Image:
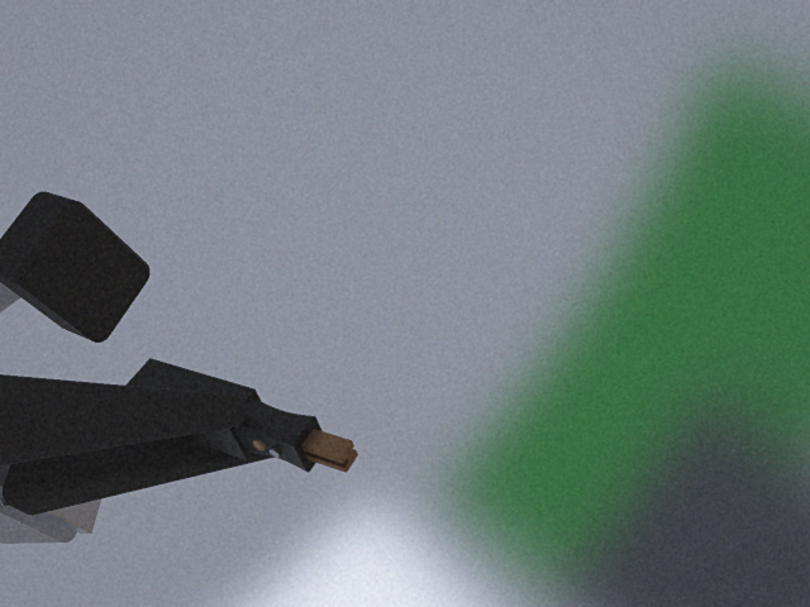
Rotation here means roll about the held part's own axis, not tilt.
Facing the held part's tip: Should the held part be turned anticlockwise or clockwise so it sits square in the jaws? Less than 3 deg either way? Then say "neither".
Anticlockwise

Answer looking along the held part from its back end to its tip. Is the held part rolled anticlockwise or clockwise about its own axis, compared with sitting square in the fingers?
Anticlockwise

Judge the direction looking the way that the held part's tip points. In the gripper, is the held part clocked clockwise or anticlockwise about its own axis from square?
Anticlockwise
